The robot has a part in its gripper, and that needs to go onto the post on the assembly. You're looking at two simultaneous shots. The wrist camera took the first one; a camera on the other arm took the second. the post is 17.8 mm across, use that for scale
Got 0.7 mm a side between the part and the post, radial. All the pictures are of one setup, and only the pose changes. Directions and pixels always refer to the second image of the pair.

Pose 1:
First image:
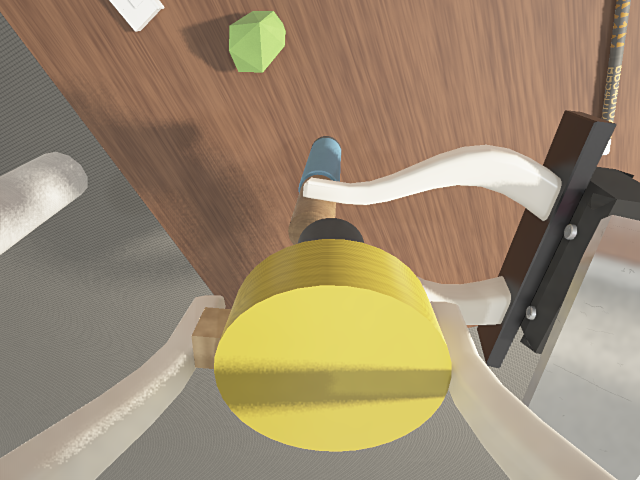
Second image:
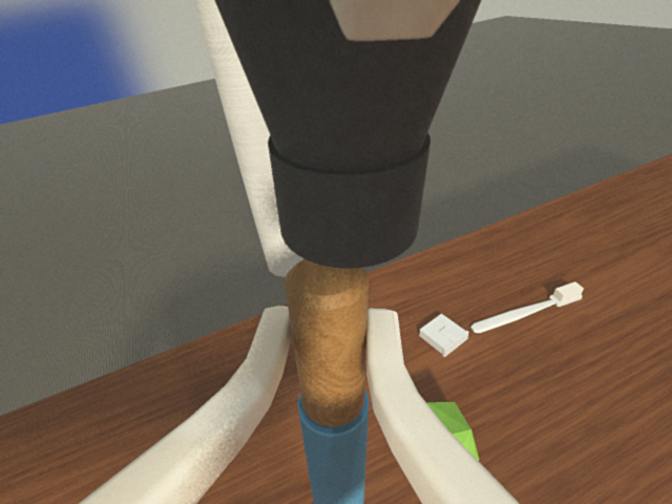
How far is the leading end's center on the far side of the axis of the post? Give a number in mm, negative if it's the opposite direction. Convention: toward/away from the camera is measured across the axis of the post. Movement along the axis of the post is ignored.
-8.2

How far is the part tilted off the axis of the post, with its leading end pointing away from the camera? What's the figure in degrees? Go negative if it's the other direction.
2

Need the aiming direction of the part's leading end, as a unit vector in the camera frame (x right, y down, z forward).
[0.03, 0.76, 0.65]

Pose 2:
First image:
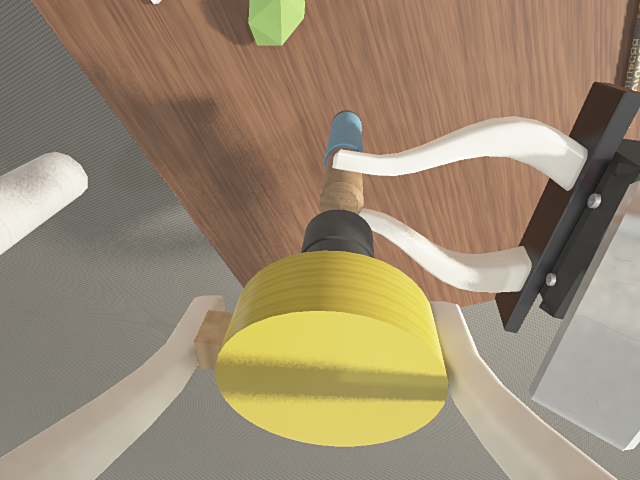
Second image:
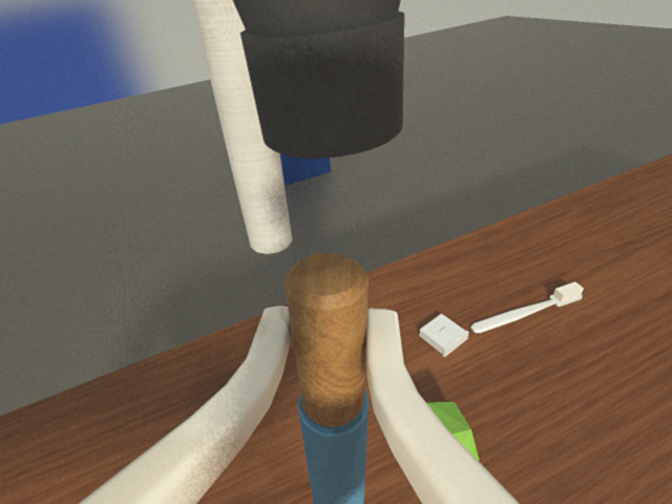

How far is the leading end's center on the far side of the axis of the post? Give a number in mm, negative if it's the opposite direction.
0.0

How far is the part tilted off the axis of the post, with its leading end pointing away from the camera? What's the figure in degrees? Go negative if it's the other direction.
0

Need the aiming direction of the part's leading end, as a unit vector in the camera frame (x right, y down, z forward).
[0.10, 0.78, 0.62]

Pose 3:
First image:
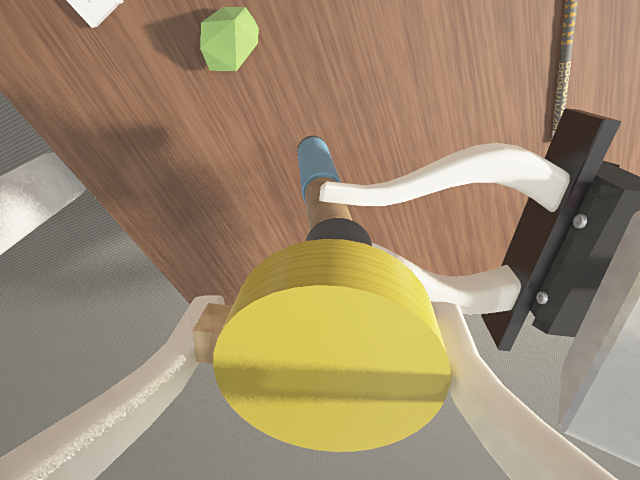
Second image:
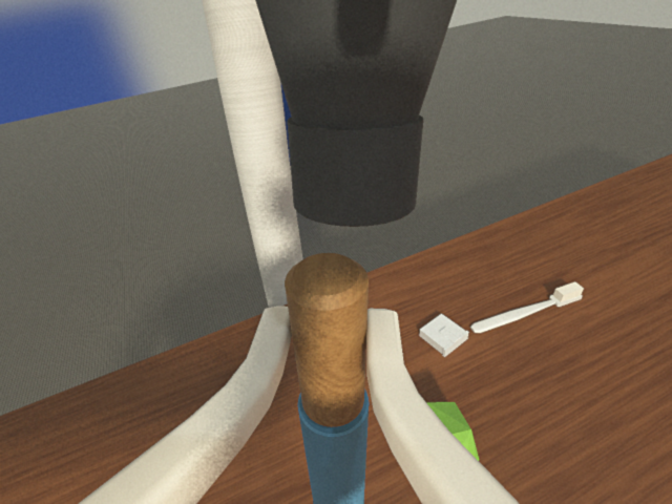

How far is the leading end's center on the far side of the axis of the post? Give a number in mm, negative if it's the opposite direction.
0.8

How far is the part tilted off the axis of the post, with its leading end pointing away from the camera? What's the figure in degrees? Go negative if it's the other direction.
-9

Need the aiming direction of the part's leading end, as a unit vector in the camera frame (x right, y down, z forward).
[0.02, 0.88, 0.48]

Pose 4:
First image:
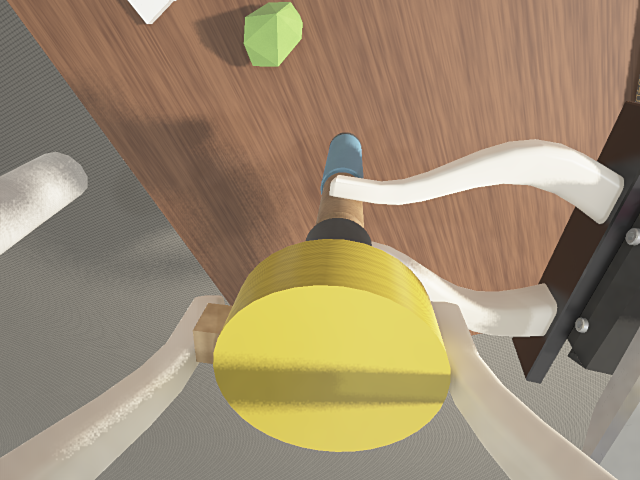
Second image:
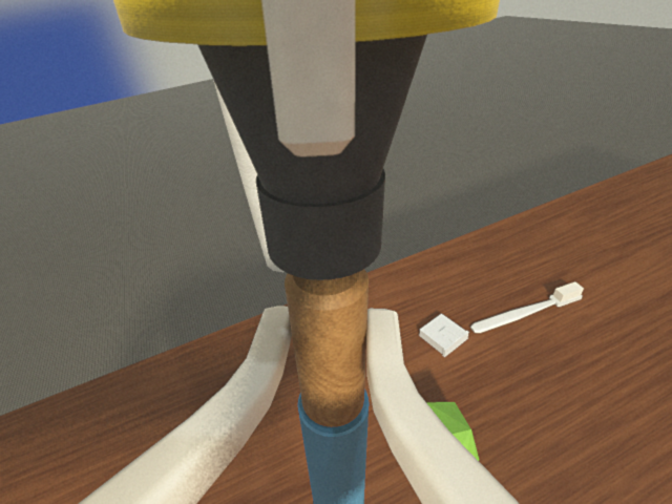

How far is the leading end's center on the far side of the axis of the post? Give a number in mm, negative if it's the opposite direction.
0.0

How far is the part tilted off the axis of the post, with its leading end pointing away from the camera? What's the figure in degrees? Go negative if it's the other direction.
0

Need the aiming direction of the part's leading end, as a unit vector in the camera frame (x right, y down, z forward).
[0.03, 0.79, 0.62]
